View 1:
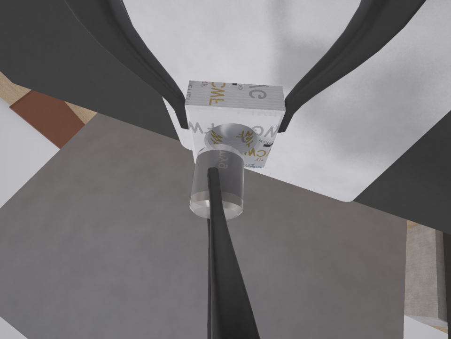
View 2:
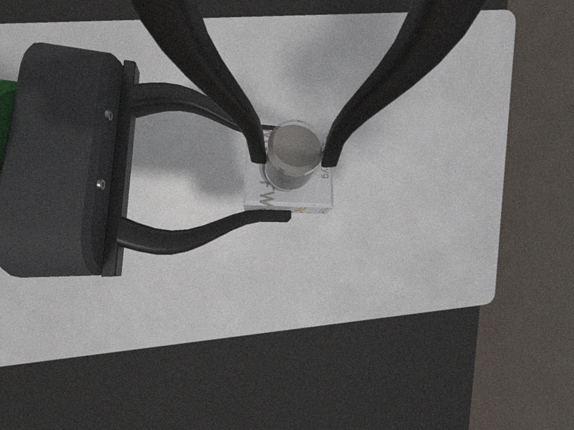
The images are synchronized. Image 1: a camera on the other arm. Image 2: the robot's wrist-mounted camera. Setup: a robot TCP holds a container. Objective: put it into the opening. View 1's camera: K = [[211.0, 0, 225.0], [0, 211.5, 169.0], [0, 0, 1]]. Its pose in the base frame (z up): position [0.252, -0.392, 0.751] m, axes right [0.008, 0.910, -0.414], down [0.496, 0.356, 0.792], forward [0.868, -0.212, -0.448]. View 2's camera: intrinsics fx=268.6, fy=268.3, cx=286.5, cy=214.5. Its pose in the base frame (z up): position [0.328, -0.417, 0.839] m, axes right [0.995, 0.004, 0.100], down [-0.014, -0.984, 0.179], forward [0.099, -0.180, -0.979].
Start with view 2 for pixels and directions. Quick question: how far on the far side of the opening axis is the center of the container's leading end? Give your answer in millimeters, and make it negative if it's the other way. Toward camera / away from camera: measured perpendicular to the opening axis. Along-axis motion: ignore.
-5.5
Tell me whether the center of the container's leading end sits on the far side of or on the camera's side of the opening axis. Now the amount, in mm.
Camera's side, 5.5 mm
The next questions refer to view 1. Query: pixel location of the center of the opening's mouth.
(232,142)
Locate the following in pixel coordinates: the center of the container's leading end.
(220,155)
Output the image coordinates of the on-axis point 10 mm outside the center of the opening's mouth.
(231,158)
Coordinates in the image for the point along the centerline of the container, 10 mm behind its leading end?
(219,172)
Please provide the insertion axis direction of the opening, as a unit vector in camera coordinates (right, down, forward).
[0.04, -0.87, 0.50]
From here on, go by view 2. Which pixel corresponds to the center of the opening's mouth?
(286,165)
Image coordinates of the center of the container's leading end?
(287,170)
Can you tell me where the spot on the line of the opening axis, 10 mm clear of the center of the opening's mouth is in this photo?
(287,158)
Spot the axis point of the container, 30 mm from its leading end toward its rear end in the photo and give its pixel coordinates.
(296,144)
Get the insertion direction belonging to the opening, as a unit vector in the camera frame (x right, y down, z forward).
[-0.09, 0.20, 0.98]
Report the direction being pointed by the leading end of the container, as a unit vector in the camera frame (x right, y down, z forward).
[-0.12, 0.19, 0.97]
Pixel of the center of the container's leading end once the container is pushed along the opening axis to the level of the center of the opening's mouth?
(286,175)
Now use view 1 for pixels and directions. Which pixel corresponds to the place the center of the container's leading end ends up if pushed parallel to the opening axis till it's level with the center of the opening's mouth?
(221,142)
